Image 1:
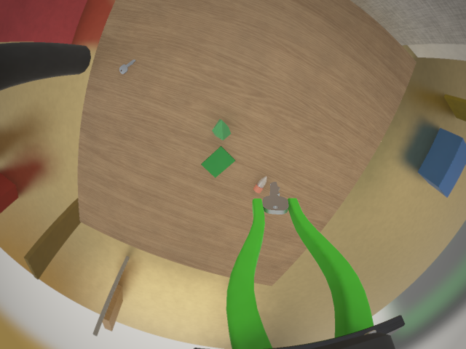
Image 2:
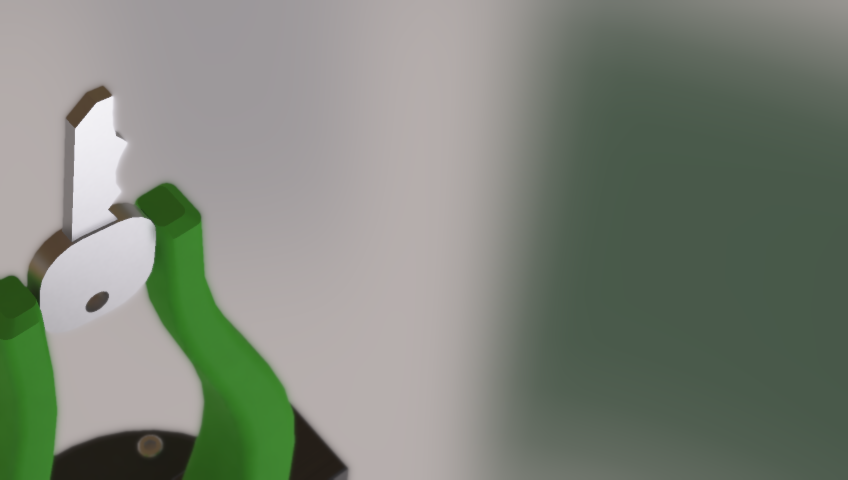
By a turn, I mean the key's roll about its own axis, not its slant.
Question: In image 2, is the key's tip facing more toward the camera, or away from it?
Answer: Toward
